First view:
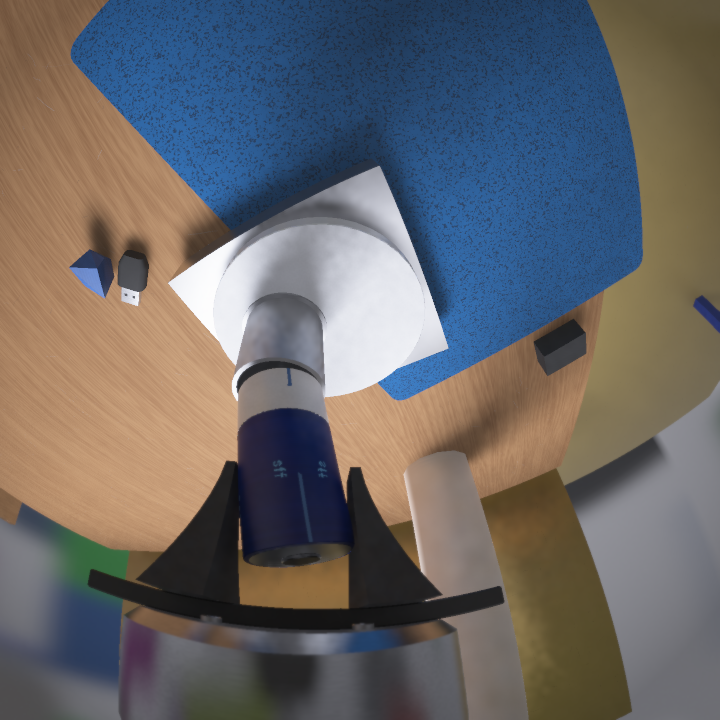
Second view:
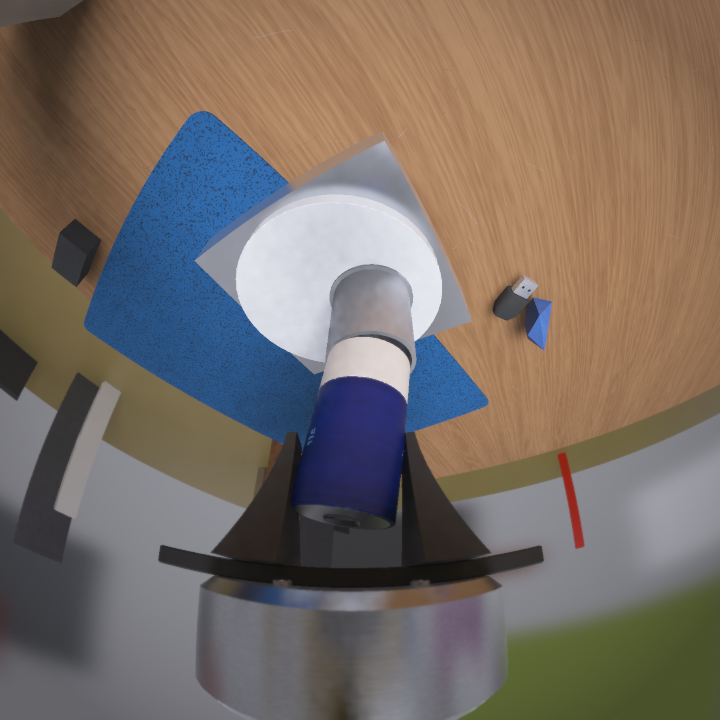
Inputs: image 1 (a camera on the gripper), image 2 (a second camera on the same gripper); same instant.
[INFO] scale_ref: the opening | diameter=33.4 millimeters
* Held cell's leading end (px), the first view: (280, 397)
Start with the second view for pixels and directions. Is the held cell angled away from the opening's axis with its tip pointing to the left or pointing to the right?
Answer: Right
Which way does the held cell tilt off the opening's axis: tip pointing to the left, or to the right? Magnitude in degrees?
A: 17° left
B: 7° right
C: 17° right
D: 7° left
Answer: B
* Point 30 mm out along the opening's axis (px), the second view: (369, 429)
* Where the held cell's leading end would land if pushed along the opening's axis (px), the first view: (280, 393)
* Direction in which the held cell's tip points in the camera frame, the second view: [0.15, -0.75, 0.65]
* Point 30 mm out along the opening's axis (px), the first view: (274, 460)
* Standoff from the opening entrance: 0.002 m
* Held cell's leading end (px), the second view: (368, 364)
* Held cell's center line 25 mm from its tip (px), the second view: (359, 419)
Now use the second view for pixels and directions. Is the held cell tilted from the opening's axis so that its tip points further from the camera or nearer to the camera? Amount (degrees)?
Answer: 1° further
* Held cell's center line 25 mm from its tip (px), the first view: (286, 453)
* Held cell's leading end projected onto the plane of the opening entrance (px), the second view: (368, 361)
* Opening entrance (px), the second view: (370, 362)
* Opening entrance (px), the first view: (278, 392)
